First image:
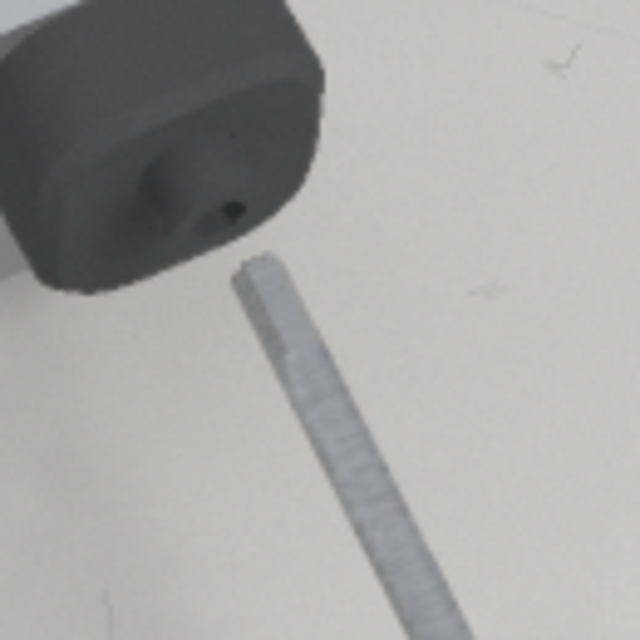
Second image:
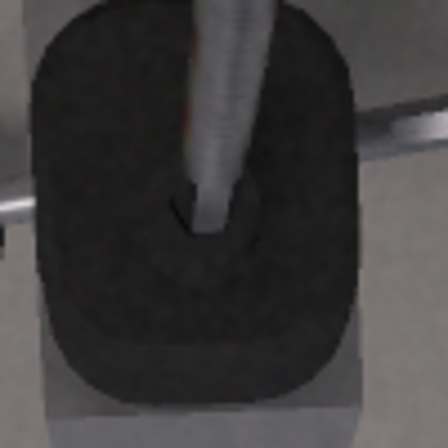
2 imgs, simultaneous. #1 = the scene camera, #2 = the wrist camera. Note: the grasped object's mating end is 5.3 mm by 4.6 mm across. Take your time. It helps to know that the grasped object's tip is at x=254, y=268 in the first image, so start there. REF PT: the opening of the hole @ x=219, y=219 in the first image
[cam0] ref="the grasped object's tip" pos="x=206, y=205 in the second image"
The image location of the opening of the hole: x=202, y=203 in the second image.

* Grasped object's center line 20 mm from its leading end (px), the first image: x=348, y=453
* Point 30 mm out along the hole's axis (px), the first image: x=373, y=488
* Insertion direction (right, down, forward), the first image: [-0.42, -0.76, 0.50]
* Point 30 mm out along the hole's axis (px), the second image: x=204, y=41
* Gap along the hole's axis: 7.1 mm
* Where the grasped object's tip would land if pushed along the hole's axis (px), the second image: x=205, y=236
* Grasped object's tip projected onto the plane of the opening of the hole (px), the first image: x=218, y=205
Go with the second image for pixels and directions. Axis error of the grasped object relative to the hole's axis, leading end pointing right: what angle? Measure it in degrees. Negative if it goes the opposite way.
-2.8
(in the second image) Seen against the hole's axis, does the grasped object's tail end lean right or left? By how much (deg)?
2.8° right
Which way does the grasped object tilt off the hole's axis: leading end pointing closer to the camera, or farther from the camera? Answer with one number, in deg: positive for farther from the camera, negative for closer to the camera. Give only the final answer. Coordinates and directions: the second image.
-0.3
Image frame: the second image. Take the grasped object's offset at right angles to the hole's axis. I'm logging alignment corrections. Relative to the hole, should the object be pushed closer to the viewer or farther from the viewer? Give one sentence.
It should be pushed farther from the viewer.
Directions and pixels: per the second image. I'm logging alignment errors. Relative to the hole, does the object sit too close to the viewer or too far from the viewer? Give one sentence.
It sits too close to the viewer.
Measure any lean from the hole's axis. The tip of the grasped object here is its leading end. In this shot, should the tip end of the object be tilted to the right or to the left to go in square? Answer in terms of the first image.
It should be tilted to the left.
